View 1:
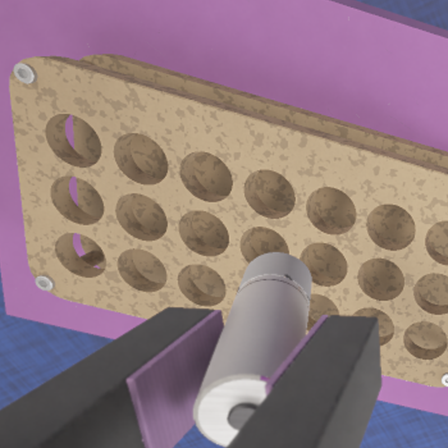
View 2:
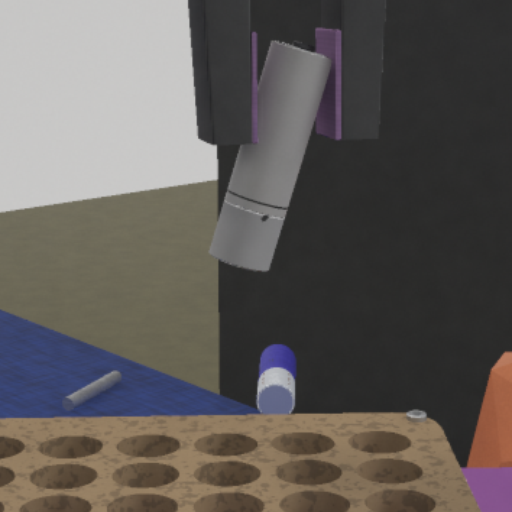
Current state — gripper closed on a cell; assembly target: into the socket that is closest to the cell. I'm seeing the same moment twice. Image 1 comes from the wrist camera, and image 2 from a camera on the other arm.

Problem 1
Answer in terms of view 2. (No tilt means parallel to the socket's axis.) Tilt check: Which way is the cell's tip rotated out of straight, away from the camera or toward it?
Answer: The tip is rotated 4° toward the camera.

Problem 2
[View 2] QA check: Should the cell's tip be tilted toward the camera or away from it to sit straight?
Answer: The tip should be tilted 4° away from the camera.

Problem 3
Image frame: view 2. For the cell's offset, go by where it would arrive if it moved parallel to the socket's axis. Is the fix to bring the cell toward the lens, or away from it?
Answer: Away from the lens, 2.1 mm.

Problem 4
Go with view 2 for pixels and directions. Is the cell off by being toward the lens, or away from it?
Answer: Toward the lens, 2.1 mm.

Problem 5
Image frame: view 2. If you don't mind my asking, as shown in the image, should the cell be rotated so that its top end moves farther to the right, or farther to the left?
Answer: Its top end should move 17° farther to the left.

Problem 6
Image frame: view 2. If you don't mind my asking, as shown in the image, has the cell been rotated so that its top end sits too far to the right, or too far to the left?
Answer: Its top end sits 17° too far to the right.
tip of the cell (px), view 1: [278, 280]
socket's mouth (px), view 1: [331, 211]
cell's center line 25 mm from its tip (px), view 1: [265, 333]
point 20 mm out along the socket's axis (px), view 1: [306, 232]
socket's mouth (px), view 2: [225, 444]
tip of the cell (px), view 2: [238, 262]
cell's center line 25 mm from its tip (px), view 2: [270, 157]
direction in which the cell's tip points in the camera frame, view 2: [-0.29, 0.94, 0.20]
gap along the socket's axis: 45.2 mm
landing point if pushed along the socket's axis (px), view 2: [239, 447]
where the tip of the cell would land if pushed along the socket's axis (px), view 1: [340, 220]

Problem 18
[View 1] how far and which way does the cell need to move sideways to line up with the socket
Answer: 2.4 mm left

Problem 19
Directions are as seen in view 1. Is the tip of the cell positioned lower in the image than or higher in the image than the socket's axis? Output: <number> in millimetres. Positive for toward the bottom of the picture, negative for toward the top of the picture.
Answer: 3.0
